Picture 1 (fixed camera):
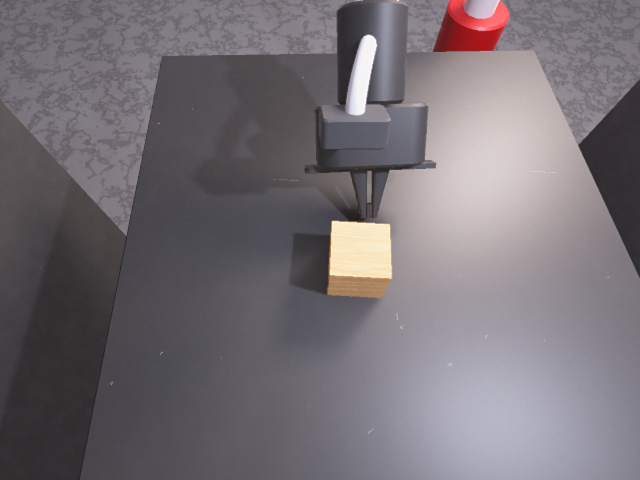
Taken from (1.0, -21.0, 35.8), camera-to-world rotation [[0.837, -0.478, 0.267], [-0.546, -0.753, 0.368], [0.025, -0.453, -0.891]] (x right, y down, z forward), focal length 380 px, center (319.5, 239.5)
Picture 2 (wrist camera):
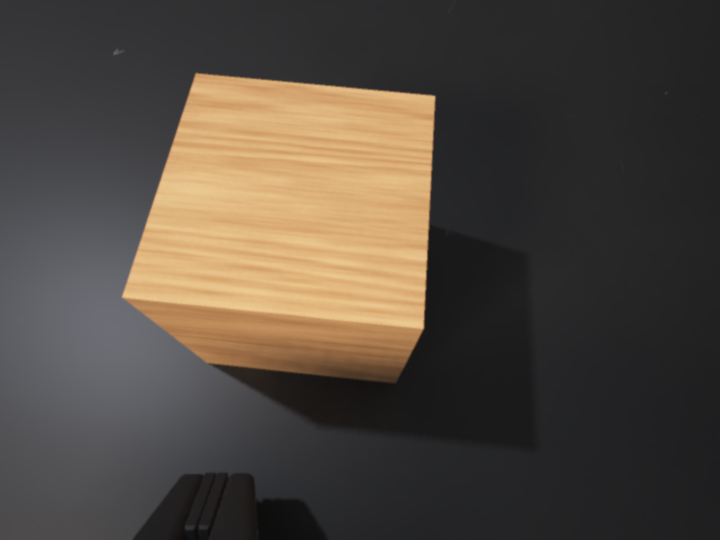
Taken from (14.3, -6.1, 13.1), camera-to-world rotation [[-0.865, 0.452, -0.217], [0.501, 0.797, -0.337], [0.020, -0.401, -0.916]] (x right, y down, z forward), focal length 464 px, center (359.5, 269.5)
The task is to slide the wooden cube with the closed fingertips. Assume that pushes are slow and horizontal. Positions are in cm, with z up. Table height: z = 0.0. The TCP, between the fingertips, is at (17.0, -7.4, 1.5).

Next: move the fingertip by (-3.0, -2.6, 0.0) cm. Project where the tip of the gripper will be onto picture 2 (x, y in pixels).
(287, 322)

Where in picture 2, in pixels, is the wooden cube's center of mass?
(307, 245)

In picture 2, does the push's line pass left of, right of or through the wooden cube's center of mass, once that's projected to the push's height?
Through it

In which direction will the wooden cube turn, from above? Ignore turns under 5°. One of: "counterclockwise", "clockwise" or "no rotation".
no rotation

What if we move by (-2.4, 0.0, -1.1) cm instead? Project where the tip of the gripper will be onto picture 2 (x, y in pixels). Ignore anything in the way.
(314, 432)
